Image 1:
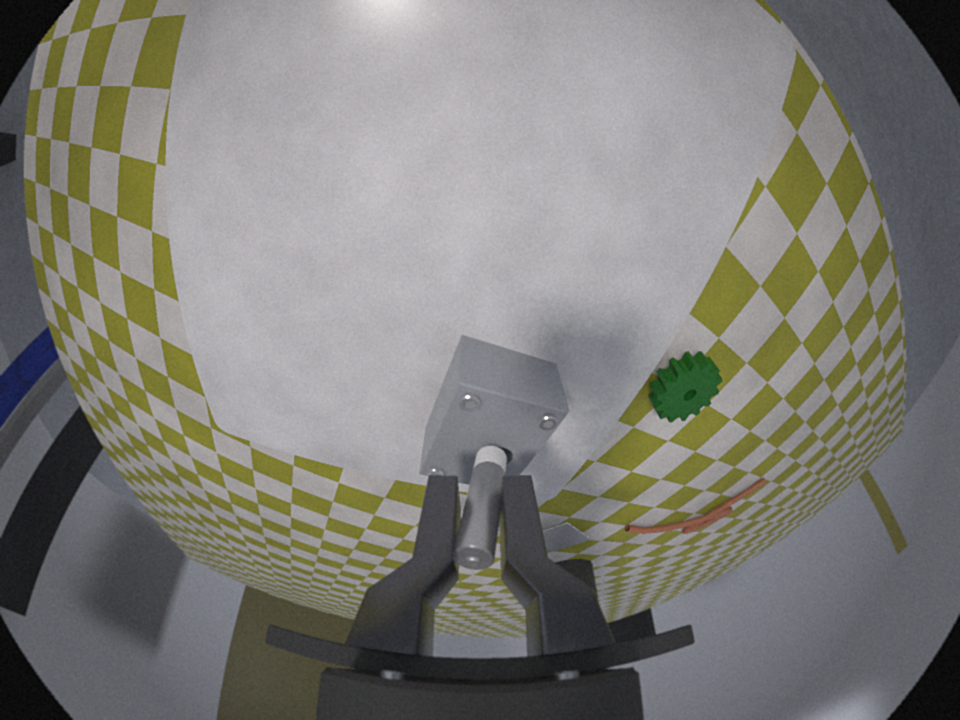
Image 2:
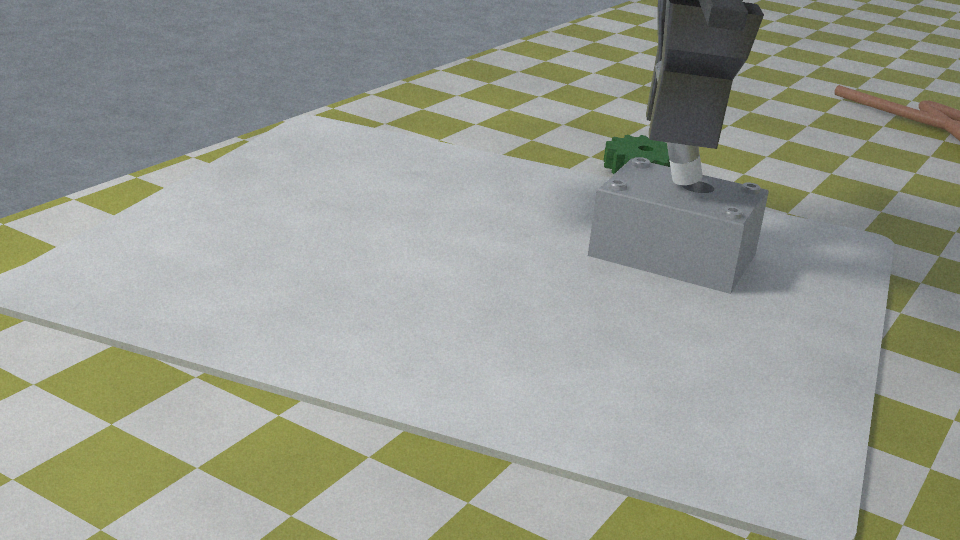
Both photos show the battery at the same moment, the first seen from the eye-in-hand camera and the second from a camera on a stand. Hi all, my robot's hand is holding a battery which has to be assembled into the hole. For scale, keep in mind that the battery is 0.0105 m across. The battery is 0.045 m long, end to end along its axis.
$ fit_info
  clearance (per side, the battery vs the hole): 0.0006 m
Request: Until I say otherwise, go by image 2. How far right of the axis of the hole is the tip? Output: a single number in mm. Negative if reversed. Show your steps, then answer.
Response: Tip at (687, 178), hole at (697, 186)
Gap along the axis ≈ 3.5 mm
Pushed straight in, it lands at (686, 187)
Its miss has a component of 11.5 px left
Scale that way ≈ 2.87 px/mm
Offset = 11.5 / 2.87 = 4.0 mm
Answer: -4.0
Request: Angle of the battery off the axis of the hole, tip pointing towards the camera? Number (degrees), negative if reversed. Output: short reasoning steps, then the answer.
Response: Tip at (687, 178)
10 mm back along its center line: (683, 153)
If it were straight, that would be at (692, 151)
The difference has a component of 1.6 px towards the camera
At about 0.94 px/mm, that's 1.6 / 0.94 = 1.7 mm
Its rear end leans asin(1.7 / 10) = 10° that way, so its tip points away from the camera
Answer: -10
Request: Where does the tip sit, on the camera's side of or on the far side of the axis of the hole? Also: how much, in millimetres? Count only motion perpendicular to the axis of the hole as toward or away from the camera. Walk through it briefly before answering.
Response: Image 2: tip at (687, 178), hole at (697, 186)
Image 1: tip at (491, 457), hole at (497, 456)
Let g be the gap along the axis, d the offset away from image 2's camera, and s the offset to the right in image 2
s ≈ -4.0 mm
In image 2 it looks 2.3 mm out along the axis: 0.94 g + 0.35 d = 2.3
In image 1 it looks -1.9 mm across the axis (right is positive): 0.98 d - 0.2 s = -1.9
Solving: g = 3.5 mm, d = -2.8 mm
Answer: 2.8 mm to the camera's side
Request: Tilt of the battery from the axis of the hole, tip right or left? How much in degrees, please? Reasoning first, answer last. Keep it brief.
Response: Tip at (687, 178)
10 mm back along its center line: (683, 153)
If it were straight, that would be at (692, 151)
The difference has a component of 7.9 px left
At about 2.92 px/mm, that's 7.9 / 2.92 = 2.7 mm
Its rear end leans asin(2.7 / 10) = 16° that way, so its tip points right
Answer: 16° right
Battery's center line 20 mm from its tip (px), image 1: (484, 496)
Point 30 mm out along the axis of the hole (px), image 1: (500, 532)
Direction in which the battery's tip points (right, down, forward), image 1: [0.13, -0.34, 0.93]
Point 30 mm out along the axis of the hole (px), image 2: (712, 105)
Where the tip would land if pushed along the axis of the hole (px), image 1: (491, 449)
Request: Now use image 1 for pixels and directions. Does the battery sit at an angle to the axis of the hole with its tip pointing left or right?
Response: Right
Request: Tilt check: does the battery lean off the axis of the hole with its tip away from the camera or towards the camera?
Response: Away
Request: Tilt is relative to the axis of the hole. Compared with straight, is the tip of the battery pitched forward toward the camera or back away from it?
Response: The tip is pitched back away from the camera.
